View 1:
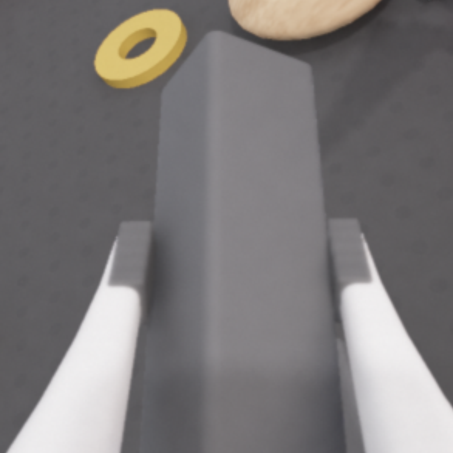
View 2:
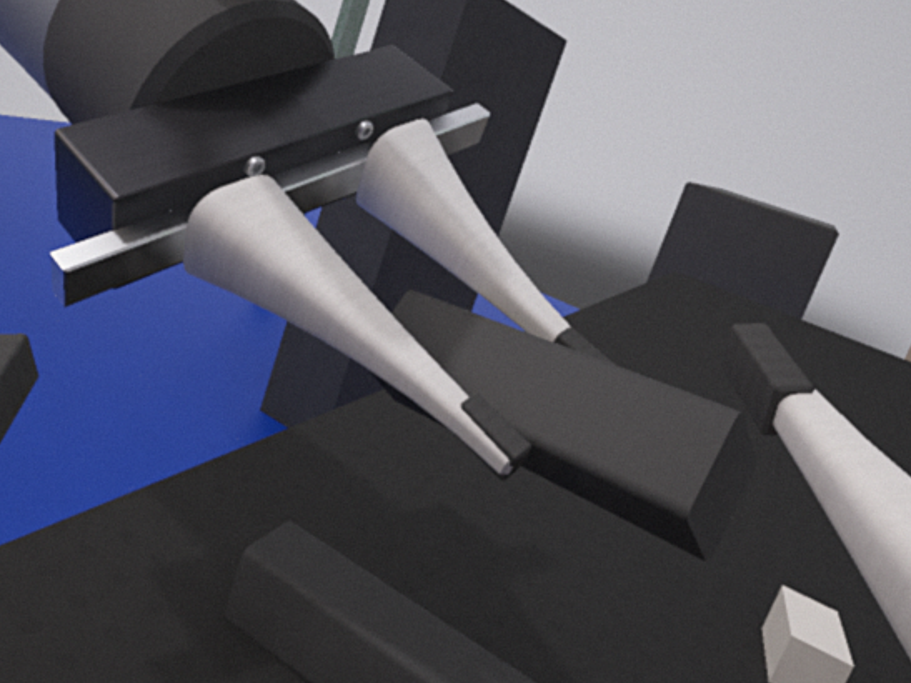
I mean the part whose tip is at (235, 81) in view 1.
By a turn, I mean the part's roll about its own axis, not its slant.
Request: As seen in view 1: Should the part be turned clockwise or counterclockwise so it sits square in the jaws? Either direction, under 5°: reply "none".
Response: counterclockwise

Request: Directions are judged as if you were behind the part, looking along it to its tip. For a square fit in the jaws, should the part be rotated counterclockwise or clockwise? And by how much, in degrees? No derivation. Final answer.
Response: counterclockwise, 30°

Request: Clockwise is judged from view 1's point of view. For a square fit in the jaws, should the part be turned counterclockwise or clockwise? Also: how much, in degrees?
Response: counterclockwise, 30°

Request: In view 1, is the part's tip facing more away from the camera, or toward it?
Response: away

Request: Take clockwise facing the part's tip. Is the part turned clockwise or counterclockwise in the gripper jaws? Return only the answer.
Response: counterclockwise
